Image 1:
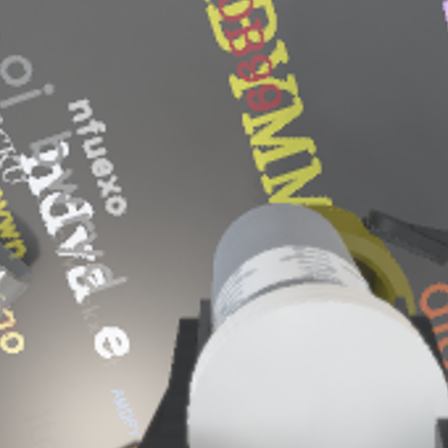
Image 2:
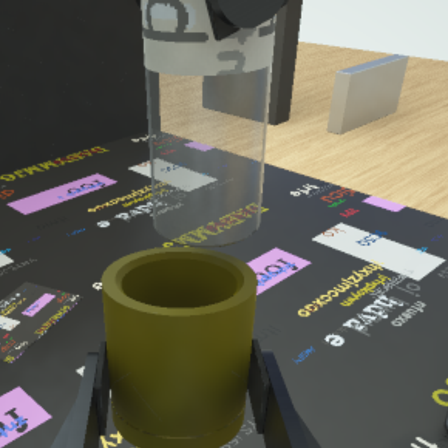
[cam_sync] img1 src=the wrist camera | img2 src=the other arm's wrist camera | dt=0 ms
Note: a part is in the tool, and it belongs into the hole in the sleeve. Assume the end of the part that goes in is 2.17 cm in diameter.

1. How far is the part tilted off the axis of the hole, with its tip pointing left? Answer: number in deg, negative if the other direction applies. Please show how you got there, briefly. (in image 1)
Tip at (280, 268)
50 mm back along its center line: (309, 385)
If it were straight, that would be at (287, 359)
The difference has a component of 22.8 px right
At about 9.15 px/mm, that's 22.8 / 9.15 = 2.5 mm
Its back end leans asin(2.5 / 50) = 3° that way, so its tip points left
Final answer: +3
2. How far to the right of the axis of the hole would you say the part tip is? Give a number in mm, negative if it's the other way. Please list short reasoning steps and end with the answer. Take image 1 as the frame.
Tip at (280, 268), hole at (326, 318)
Gap along the axis ≈ 6.0 mm
Pushed straight in, it lands at (279, 260)
Its miss has a component of 47.4 px left
Scale that way ≈ 5.91 px/mm
Offset = 47.4 / 5.91 = 8.0 mm
Final answer: -8.0
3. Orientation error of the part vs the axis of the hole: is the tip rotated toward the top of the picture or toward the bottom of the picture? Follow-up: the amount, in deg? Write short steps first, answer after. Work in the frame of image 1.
Tip at (280, 268)
50 mm back along its center line: (309, 385)
If it were straight, that would be at (287, 359)
The difference has a component of 25.4 px toward the bottom of the picture
At about 8.71 px/mm, that's 25.4 / 8.71 = 2.9 mm
Its back end leans asin(2.9 / 50) = 3° that way, so its tip points toward the top of the picture
Final answer: 3° up
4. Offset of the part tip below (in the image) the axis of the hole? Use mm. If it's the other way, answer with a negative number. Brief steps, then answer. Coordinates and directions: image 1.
Tip at (280, 268), hole at (326, 318)
Gap along the axis ≈ 6.0 mm
Pushed straight in, it lands at (279, 260)
Its miss has a component of 57.9 px toward the top of the picture
Scale that way ≈ 5.76 px/mm
Offset = 57.9 / 5.76 = 10.1 mm
Final answer: -10.1
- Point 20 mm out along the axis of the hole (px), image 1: (334, 352)
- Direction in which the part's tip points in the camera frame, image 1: [-0.04, -0.31, 0.95]
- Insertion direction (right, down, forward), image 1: [0.01, -0.26, 0.97]
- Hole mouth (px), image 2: (179, 277)
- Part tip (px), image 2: (206, 226)
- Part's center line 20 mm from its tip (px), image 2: (207, 124)
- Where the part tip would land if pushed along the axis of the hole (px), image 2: (205, 253)
